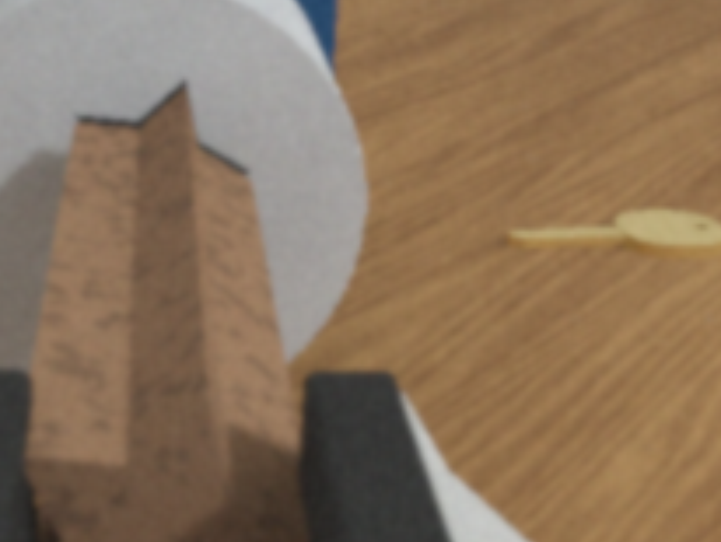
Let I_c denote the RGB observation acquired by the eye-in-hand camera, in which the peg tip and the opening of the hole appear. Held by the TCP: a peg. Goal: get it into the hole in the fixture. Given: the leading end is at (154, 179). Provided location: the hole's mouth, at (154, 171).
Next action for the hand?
It's lined up and straight, so guide it straight in.
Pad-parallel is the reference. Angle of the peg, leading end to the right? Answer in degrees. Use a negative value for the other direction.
0.3
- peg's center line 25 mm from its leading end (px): (154, 225)
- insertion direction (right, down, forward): [0.00, -0.48, 0.88]
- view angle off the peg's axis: 17.2°
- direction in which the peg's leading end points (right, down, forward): [0.01, -0.48, 0.88]
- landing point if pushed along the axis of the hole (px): (154, 171)
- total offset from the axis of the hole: 0 mm
